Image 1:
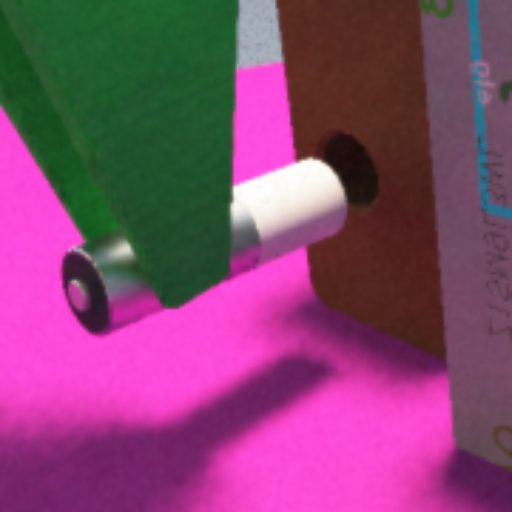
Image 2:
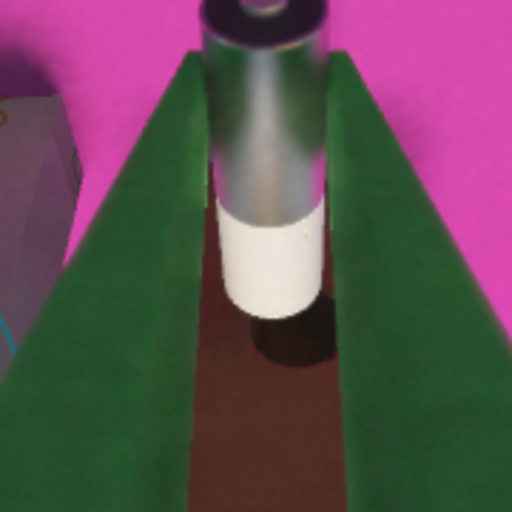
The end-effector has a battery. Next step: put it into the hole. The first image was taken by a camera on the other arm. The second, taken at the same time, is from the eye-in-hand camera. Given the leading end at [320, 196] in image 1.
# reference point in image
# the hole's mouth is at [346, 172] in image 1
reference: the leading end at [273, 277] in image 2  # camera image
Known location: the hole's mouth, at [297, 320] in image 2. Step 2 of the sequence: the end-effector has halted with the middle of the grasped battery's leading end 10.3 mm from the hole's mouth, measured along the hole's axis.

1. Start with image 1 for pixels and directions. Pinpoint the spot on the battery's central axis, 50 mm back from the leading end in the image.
[83, 293]

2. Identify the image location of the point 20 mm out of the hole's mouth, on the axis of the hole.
[266, 209]

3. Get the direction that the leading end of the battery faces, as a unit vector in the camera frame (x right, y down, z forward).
[0.73, -0.24, 0.64]

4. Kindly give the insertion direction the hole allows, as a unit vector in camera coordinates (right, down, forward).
[0.74, -0.30, 0.60]

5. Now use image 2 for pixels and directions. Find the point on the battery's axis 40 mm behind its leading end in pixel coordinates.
[266, 74]

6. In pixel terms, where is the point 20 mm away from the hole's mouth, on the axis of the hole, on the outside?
[300, 233]

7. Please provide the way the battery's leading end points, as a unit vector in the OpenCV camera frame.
[0.02, 0.73, 0.68]

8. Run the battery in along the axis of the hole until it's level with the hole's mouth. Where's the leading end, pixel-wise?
[272, 319]

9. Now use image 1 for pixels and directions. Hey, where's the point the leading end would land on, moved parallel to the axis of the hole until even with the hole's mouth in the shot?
[360, 177]

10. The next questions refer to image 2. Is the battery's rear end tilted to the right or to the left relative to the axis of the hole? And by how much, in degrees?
left, 1°

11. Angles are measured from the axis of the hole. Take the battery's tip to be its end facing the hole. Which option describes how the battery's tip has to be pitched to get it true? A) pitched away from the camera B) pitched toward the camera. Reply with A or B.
B
